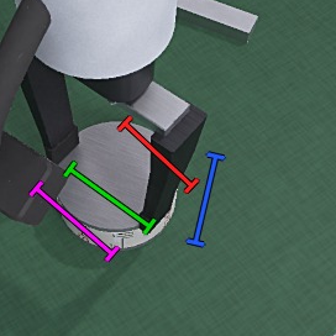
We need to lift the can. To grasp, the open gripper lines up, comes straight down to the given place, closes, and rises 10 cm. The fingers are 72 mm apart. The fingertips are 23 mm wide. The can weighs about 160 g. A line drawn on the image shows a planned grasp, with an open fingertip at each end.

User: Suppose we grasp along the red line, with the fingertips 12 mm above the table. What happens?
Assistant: A finger catches its edge, and pushes it aside.
